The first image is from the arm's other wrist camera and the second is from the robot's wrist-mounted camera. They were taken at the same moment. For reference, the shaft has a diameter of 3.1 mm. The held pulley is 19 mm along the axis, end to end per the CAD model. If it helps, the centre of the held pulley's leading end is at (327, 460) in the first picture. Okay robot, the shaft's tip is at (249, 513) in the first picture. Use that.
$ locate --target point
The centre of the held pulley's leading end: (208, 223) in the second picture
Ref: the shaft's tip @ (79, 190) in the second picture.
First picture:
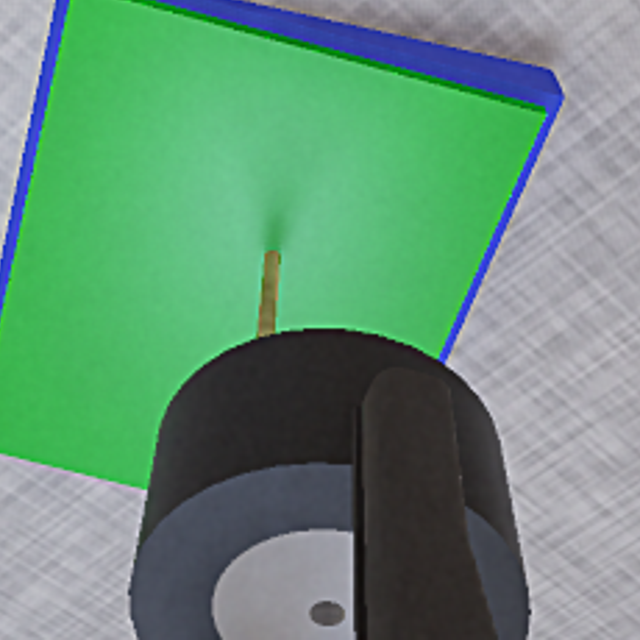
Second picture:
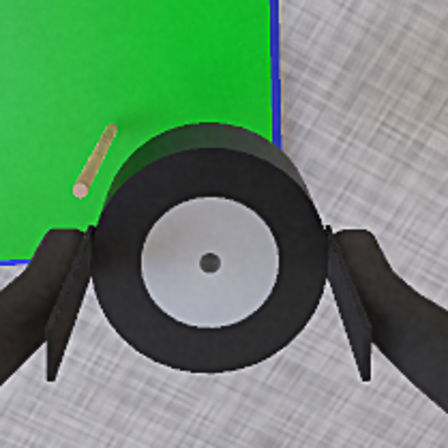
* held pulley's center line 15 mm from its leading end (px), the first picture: (327, 575)
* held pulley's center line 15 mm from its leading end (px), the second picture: (209, 253)
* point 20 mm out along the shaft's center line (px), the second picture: (62, 224)
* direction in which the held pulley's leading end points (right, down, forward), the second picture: [-0.04, -0.16, 0.99]
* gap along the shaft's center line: 12 mm
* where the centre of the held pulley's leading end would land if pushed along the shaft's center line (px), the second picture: (208, 202)
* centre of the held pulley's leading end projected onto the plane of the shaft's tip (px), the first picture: (328, 381)
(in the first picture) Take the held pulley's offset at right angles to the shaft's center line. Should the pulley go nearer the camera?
No
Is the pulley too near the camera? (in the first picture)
Yes
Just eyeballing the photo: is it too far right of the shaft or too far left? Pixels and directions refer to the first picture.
It's too far right.
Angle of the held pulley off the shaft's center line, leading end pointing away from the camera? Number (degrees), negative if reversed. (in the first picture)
+1
